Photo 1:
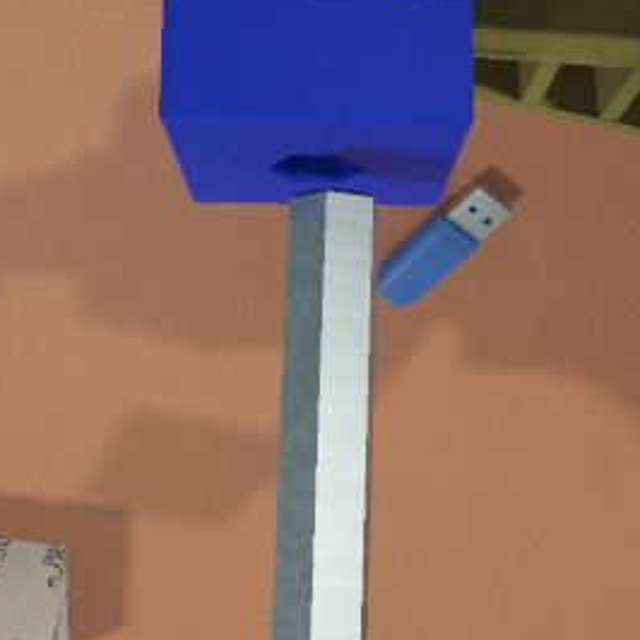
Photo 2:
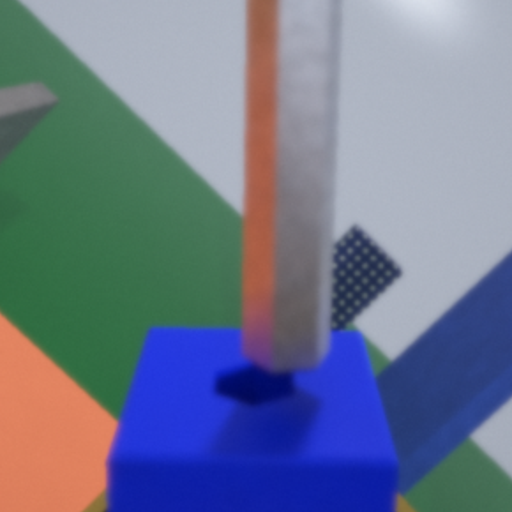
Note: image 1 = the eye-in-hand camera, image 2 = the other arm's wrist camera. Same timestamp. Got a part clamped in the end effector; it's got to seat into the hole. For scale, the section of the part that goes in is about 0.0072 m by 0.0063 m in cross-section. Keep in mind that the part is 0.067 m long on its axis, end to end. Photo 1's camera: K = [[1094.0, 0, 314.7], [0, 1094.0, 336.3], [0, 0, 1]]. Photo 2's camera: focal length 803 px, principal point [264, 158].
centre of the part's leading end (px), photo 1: [335, 199]
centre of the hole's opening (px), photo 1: [316, 169]
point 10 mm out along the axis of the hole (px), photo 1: [314, 295]
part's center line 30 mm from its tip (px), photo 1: [321, 607]
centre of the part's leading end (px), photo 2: [285, 357]
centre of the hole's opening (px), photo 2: [254, 382]
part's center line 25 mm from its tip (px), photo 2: [293, 46]
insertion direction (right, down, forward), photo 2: [-0.02, 0.97, 0.22]
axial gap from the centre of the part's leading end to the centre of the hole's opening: 3 mm
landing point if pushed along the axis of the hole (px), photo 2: [284, 392]
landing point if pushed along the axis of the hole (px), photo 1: [335, 159]
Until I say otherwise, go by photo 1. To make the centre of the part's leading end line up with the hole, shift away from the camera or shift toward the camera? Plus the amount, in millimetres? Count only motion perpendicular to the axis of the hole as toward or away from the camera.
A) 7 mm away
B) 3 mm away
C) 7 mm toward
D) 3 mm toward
B
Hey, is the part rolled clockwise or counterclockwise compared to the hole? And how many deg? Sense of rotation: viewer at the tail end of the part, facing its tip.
clockwise, 20°
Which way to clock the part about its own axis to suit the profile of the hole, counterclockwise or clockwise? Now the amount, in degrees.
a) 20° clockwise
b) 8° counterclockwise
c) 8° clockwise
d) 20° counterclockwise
d
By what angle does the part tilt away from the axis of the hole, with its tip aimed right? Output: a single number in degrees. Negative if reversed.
1
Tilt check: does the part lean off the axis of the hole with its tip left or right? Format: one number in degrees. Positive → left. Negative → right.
-1
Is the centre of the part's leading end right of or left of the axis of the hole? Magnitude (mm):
right, 1 mm
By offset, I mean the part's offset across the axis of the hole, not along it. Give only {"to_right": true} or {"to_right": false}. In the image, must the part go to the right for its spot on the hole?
{"to_right": false}
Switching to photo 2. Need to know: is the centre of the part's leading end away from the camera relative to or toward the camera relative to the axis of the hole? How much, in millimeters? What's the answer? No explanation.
toward, 1 mm
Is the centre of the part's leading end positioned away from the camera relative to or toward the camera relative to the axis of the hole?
toward
